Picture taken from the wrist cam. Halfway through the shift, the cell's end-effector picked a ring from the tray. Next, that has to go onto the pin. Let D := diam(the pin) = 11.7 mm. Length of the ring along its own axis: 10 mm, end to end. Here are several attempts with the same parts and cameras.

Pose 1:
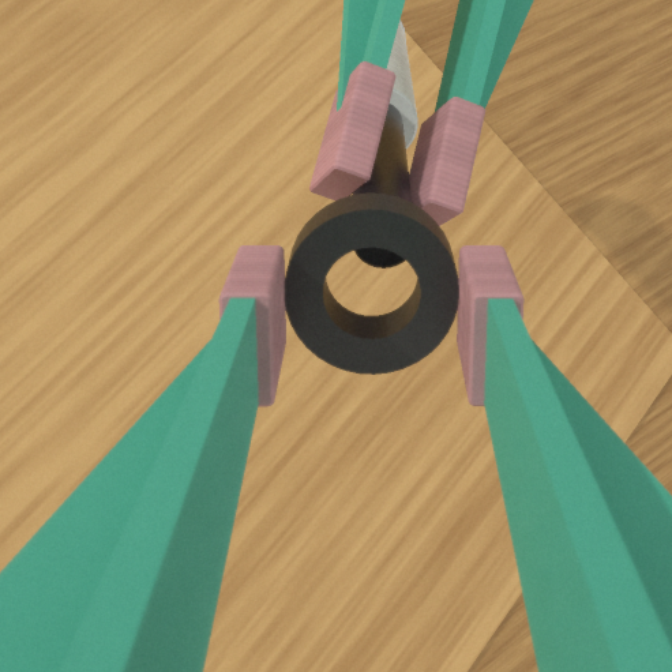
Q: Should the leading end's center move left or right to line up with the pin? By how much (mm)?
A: 2.4 mm right
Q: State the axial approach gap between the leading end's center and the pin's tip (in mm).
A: 10.7

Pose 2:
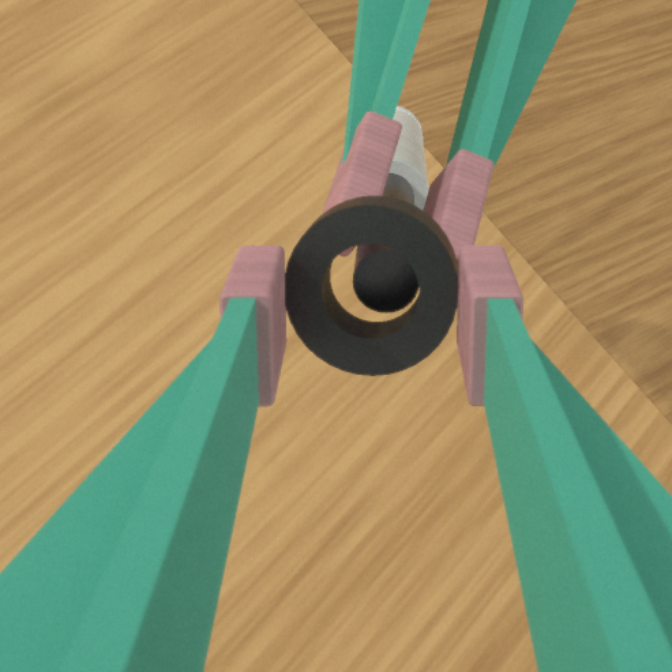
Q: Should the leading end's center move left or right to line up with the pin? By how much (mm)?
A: 1.8 mm right
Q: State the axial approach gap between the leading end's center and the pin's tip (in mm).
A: 1.6

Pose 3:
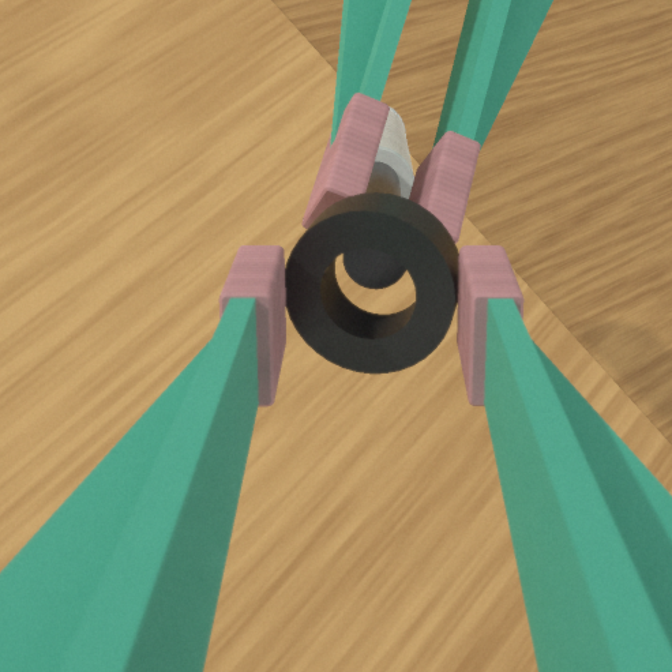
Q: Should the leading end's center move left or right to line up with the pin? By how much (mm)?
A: 0.7 mm left
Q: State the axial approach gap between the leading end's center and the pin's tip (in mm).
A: 4.1

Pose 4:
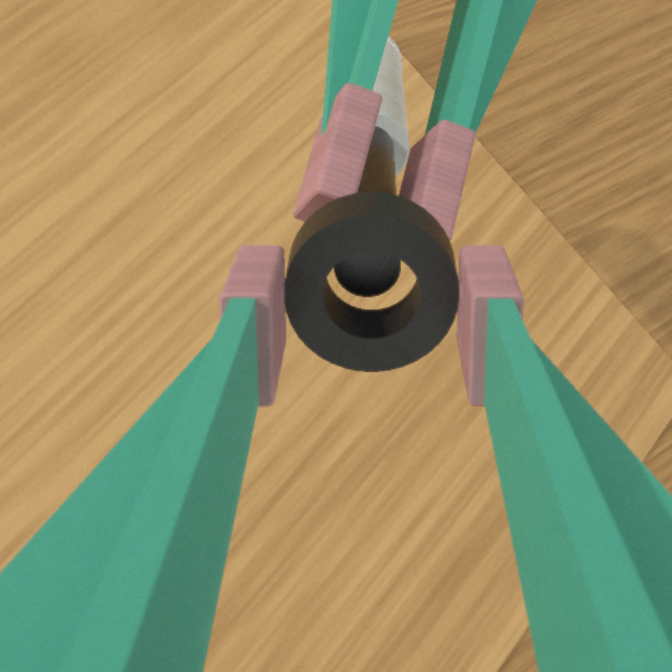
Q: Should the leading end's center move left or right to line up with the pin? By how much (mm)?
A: 0.8 mm left
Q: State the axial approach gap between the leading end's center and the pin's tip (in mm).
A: 1.8

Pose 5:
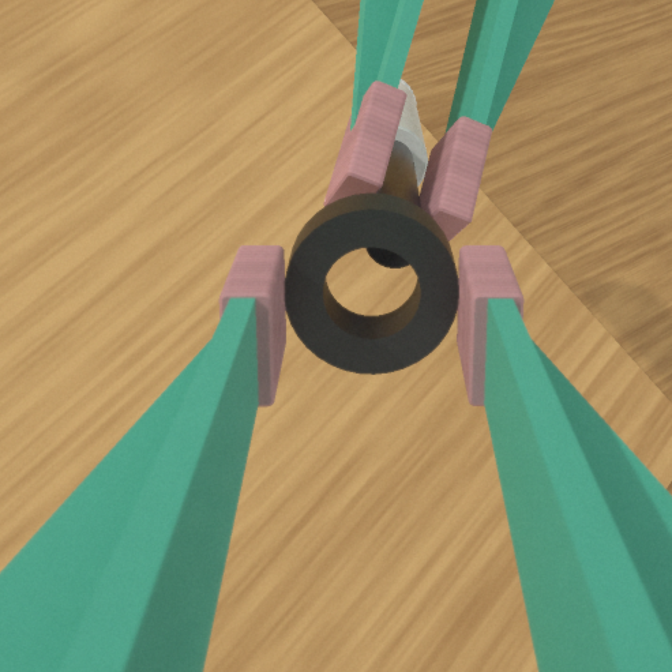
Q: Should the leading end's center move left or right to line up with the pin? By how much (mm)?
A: 4.4 mm right
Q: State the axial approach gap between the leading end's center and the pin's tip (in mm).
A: 17.5

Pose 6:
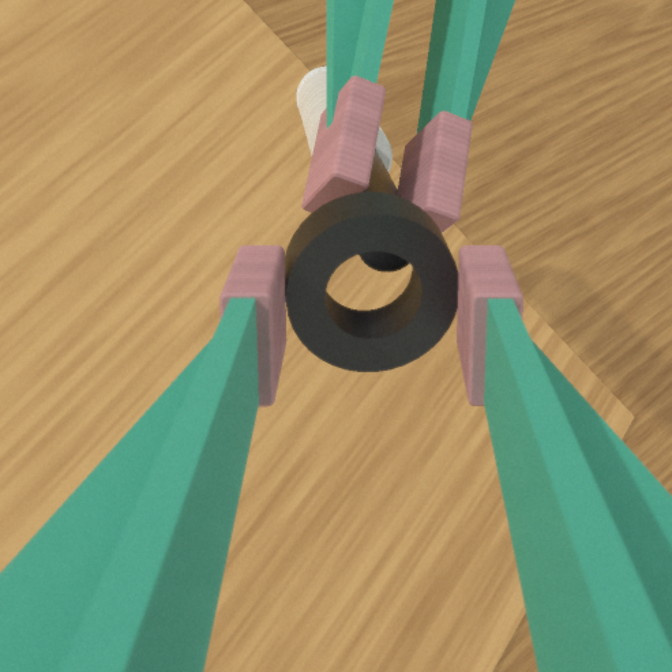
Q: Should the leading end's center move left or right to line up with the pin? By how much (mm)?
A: 5.3 mm right
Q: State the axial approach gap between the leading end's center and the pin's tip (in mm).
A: 9.4
